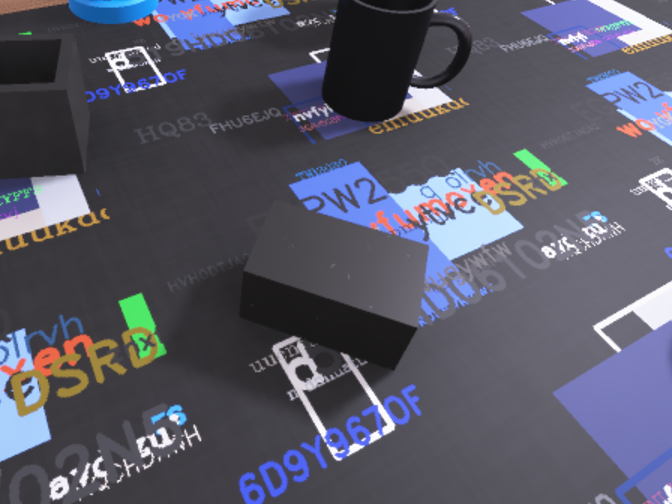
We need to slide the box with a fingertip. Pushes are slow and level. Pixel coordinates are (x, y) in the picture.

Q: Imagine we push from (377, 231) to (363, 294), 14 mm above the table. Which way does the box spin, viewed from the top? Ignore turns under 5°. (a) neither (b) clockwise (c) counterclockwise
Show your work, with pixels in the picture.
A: In the picture, it goes mostly down.
The center of mass is at (332, 282). Projected to the push's height, it's at (329, 290).
The push's line passes right of the center of mass.
Pushing down, right of the center of mass, turns it clockwise.
Answer: b
